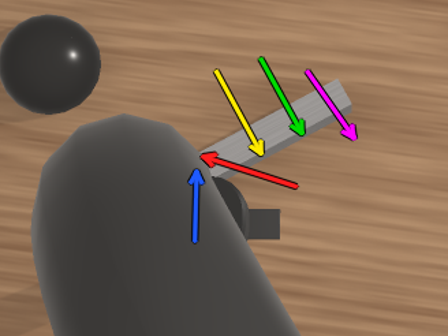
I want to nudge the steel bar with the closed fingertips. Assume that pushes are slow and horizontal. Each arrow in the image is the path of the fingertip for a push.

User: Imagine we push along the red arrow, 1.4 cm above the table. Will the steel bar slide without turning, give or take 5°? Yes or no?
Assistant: No
